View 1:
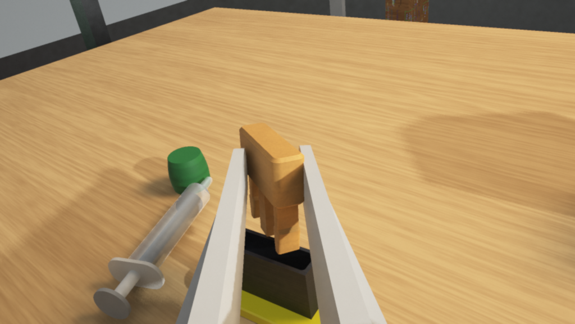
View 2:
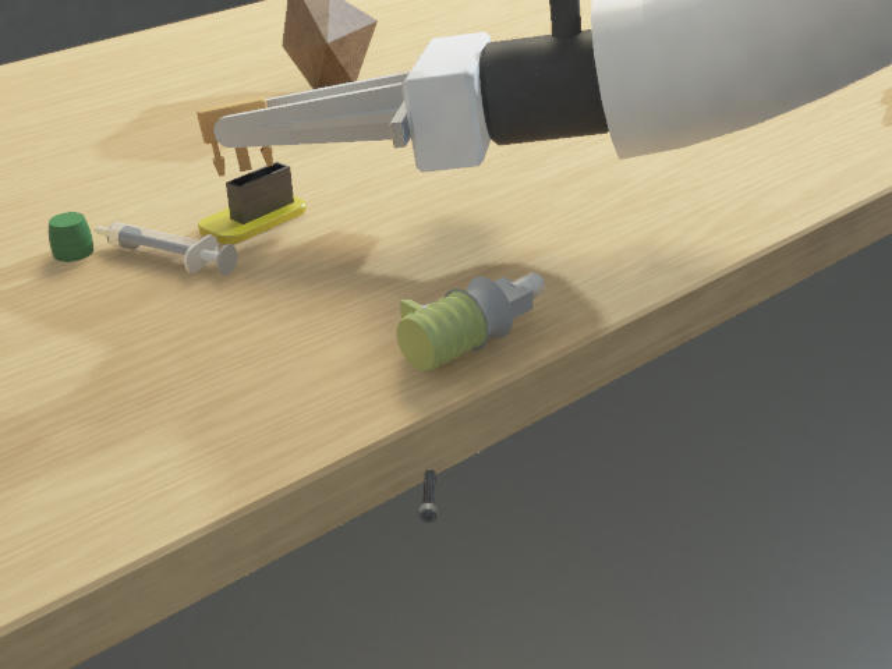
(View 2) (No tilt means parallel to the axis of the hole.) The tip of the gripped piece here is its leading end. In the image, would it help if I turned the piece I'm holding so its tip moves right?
No

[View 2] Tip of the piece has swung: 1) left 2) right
2

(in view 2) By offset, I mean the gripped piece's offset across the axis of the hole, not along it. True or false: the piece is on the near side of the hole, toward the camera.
False

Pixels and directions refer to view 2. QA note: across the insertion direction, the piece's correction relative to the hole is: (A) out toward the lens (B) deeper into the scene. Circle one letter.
A

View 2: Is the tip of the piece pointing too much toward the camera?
Yes

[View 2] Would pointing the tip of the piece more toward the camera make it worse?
Yes

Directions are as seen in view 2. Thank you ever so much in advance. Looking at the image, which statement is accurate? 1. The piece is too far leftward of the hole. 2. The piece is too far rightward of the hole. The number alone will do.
1
